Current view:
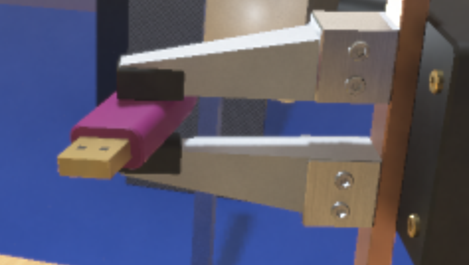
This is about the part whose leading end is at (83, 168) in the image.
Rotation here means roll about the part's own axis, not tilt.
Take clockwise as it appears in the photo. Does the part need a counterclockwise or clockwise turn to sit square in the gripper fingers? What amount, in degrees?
Clockwise, 6 degrees
